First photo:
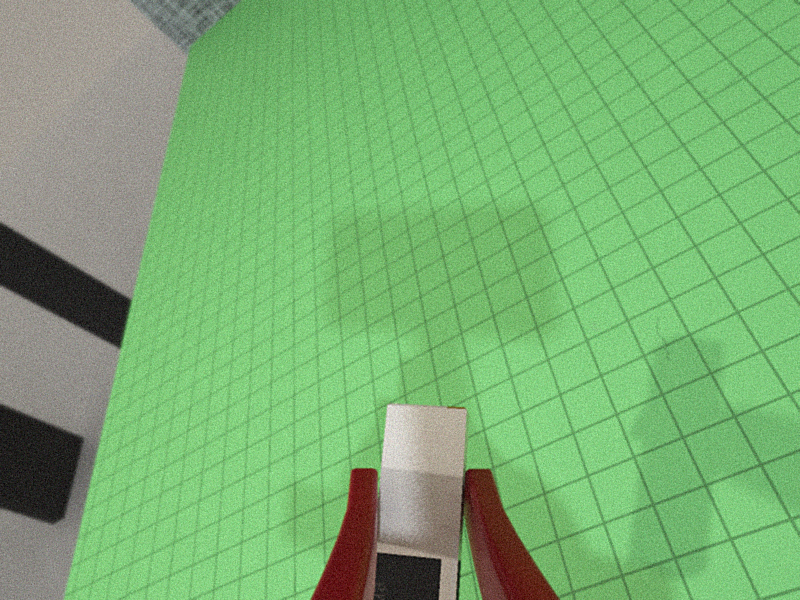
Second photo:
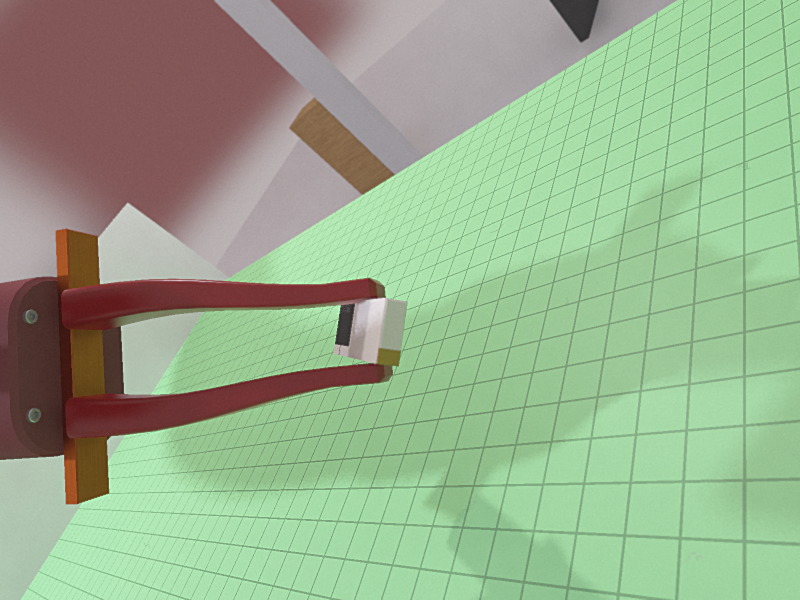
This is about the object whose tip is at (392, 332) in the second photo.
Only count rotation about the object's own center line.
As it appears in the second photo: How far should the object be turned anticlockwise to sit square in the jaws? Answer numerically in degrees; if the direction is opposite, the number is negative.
12
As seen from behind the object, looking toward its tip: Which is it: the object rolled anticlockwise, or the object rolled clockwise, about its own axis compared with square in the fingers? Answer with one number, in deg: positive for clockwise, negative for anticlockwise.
-12
